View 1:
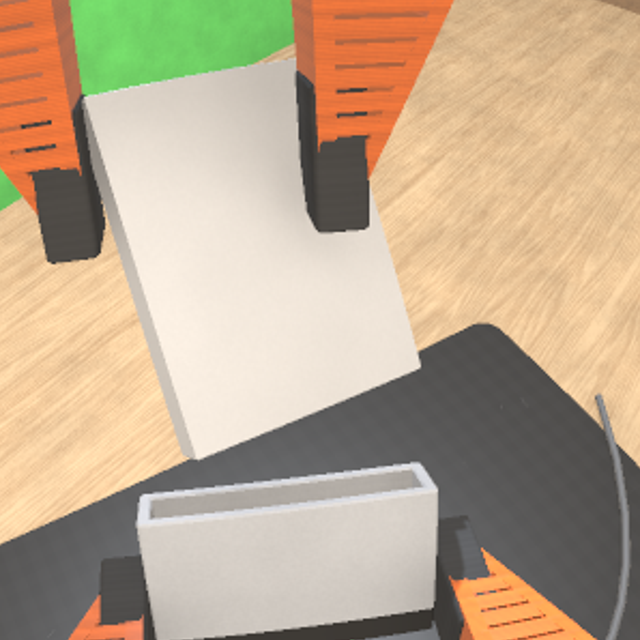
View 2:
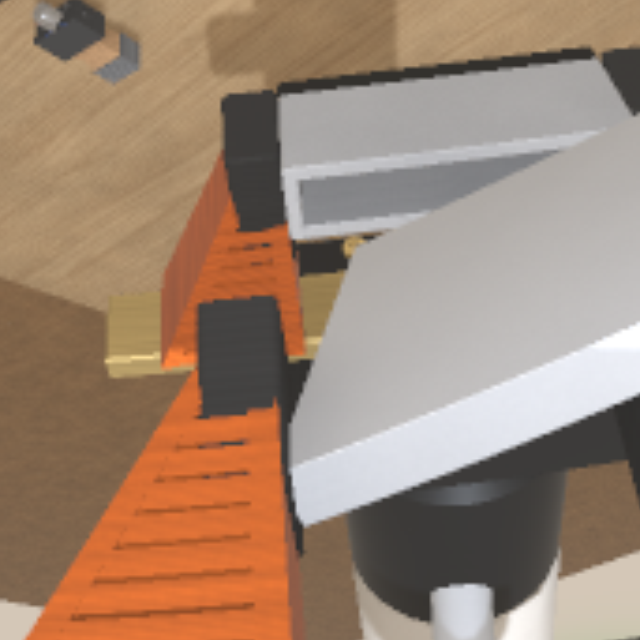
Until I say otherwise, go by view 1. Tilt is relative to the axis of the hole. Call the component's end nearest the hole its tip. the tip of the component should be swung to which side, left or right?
left
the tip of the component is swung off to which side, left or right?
right
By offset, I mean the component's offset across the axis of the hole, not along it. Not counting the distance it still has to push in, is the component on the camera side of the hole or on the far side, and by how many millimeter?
On the far side, 5.6 mm.
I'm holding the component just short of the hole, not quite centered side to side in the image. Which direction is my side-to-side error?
Rightward.
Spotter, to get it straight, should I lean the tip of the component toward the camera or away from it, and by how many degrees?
Away from the camera, 9°
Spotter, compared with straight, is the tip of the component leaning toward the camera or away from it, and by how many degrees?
Toward the camera, 9°
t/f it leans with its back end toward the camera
false
